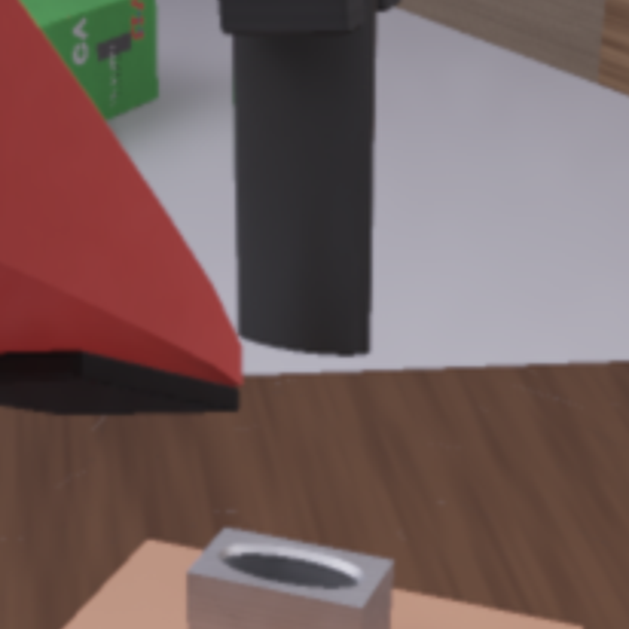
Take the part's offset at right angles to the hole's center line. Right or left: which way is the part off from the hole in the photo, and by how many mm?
Right, 1.3 mm
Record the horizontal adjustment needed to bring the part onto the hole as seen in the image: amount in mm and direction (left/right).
1.3 mm left
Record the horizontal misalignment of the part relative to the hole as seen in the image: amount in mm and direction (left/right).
1.3 mm right
